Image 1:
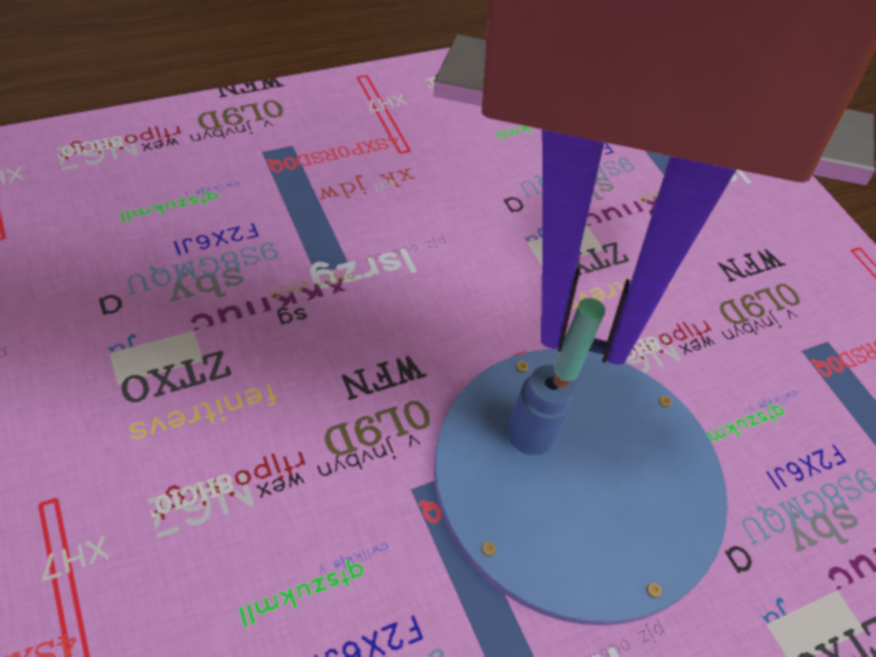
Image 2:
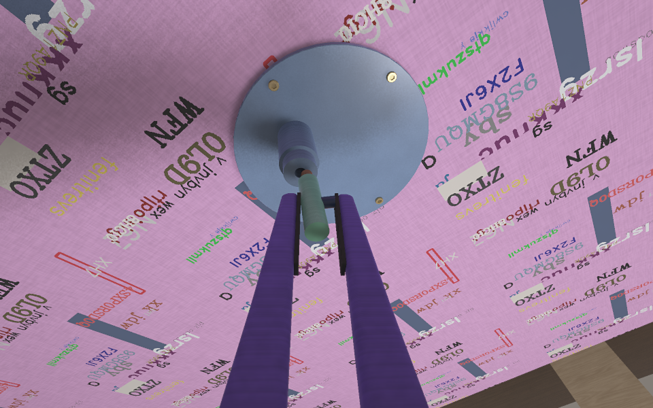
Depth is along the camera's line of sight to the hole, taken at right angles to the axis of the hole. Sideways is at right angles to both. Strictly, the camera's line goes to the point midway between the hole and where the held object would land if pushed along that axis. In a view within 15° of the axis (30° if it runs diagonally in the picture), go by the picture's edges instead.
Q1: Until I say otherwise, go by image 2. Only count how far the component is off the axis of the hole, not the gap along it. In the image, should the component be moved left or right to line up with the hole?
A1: Left

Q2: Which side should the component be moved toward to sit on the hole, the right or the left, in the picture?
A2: left

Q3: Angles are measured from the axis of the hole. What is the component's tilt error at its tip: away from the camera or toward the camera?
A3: The tip is off by 3° away from the camera.

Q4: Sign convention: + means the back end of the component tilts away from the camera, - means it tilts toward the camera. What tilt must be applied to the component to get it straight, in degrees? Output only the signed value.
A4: +3

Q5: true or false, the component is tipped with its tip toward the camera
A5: false
